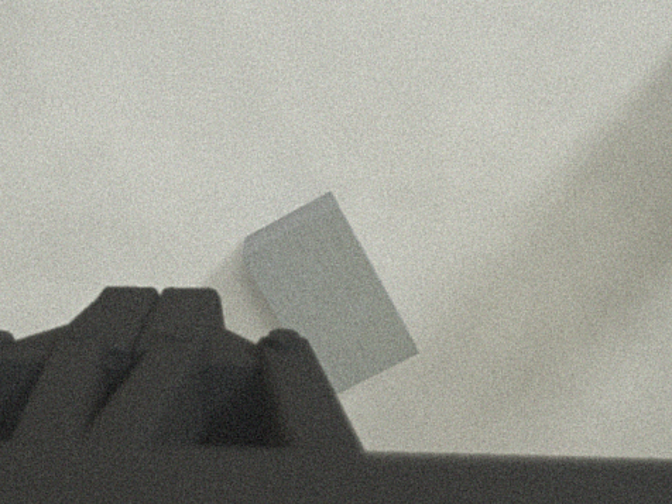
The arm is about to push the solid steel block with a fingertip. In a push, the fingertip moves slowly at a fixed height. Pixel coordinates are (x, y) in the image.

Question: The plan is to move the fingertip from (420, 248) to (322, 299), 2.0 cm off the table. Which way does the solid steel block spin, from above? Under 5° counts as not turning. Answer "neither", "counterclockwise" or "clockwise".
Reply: neither
